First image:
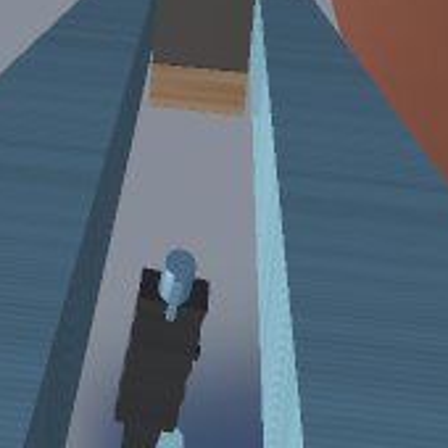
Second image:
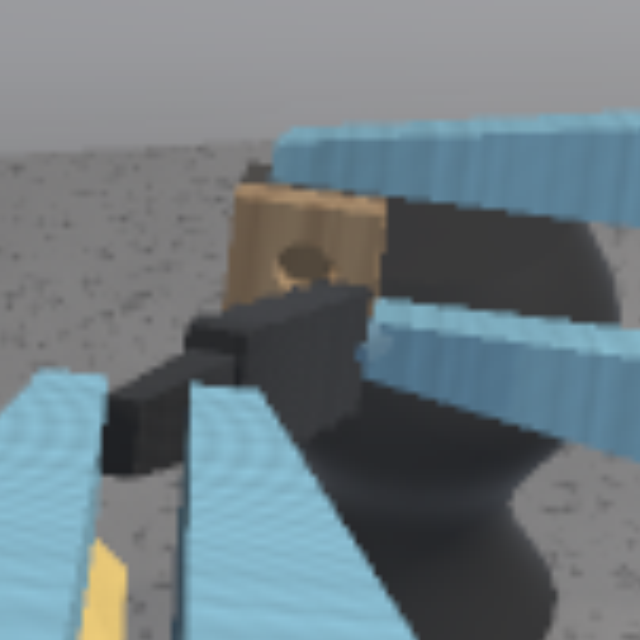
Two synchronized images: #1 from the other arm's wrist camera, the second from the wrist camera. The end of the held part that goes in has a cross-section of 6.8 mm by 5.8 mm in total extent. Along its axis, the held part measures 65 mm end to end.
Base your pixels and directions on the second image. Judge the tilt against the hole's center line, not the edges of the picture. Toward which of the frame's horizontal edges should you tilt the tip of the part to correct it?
Toward the top edge
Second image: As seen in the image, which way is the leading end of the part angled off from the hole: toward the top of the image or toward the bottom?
bottom
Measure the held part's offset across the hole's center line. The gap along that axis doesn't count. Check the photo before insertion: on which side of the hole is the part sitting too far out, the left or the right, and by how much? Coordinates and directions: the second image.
The right, 7 mm
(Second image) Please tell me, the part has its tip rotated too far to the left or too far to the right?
Too far to the right.
